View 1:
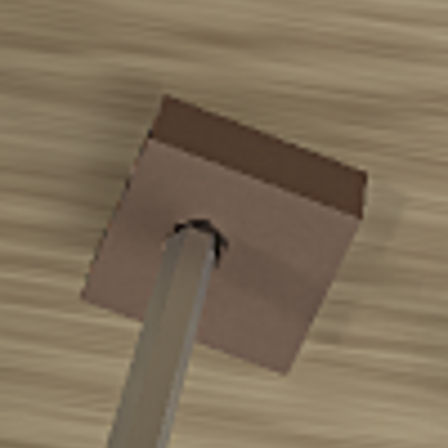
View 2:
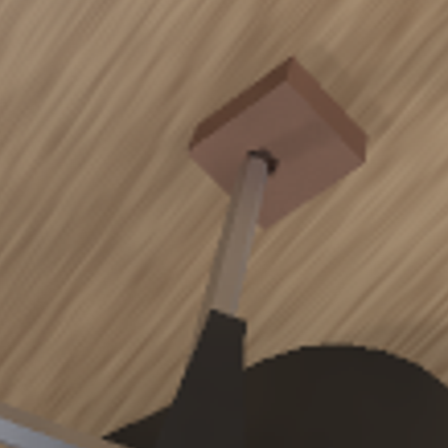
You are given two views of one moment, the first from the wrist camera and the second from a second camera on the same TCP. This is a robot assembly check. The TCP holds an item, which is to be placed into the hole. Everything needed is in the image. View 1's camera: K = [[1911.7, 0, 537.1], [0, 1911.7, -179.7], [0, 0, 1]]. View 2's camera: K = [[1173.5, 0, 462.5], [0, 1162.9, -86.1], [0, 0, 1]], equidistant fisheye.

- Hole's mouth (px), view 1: [195, 246]
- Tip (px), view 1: [191, 246]
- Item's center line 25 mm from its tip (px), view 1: [146, 411]
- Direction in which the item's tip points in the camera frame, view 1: [-0.03, -0.32, 0.95]
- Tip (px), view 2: [254, 167]
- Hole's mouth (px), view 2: [261, 164]
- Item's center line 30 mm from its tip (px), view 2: [225, 281]
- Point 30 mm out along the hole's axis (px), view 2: [233, 277]
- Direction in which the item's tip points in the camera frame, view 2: [-0.03, -0.32, 0.95]
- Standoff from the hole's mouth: 1 mm
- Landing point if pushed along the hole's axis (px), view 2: [255, 163]
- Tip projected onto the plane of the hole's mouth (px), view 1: [194, 238]

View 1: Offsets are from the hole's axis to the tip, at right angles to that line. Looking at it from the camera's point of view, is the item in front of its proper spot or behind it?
front

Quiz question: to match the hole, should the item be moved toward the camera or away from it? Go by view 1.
Away from it
